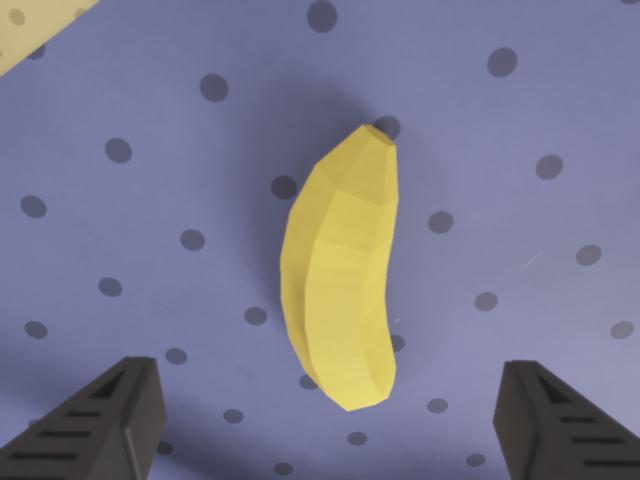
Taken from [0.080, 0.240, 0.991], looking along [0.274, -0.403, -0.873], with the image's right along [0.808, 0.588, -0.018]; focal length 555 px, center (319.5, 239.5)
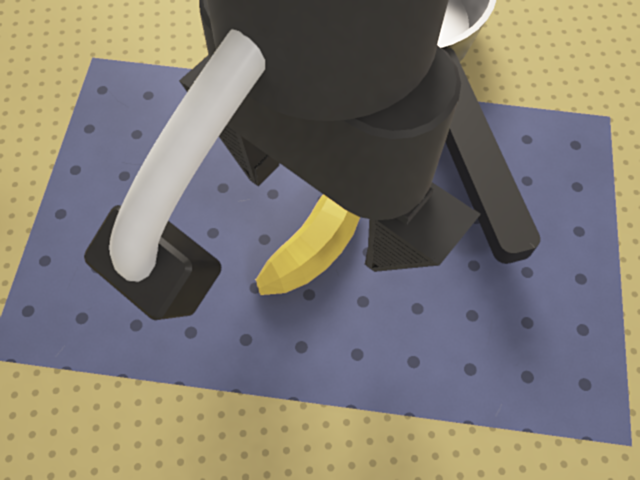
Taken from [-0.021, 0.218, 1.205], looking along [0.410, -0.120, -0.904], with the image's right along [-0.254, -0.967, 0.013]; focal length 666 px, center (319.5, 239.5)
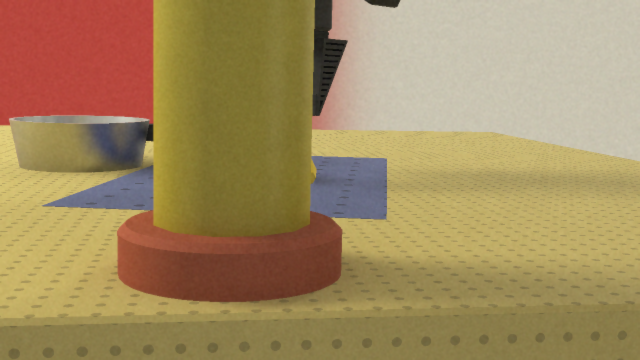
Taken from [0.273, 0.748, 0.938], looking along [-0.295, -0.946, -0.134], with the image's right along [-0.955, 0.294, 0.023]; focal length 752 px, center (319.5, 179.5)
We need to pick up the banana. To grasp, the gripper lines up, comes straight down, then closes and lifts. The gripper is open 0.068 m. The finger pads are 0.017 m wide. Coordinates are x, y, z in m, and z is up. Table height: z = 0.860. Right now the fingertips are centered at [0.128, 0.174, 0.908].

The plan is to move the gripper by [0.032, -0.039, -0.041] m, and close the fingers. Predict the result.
A finger catches its edge, and pushes it aside.
